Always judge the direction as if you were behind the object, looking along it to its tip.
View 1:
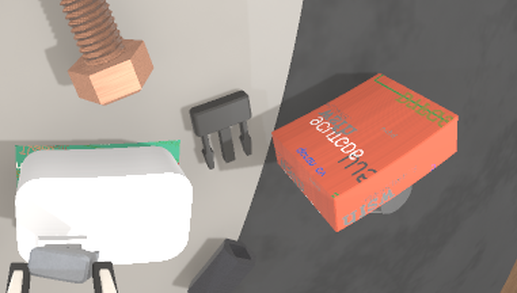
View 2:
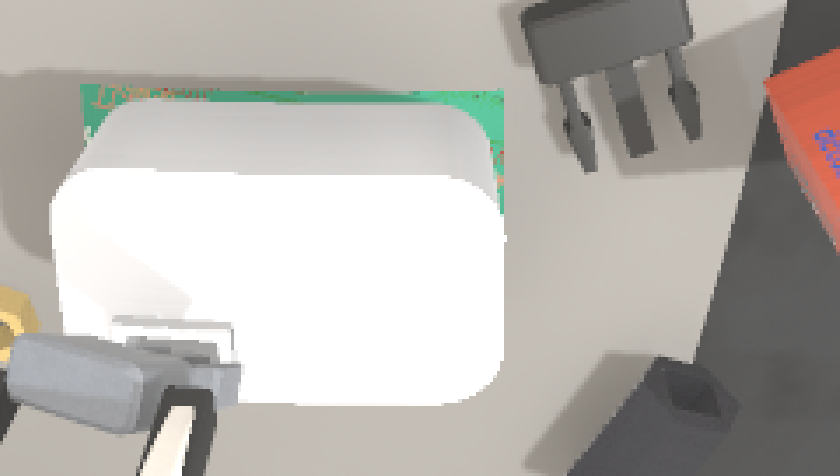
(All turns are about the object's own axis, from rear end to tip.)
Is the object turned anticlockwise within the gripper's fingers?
No
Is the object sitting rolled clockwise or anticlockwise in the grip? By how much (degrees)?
Clockwise, 10°
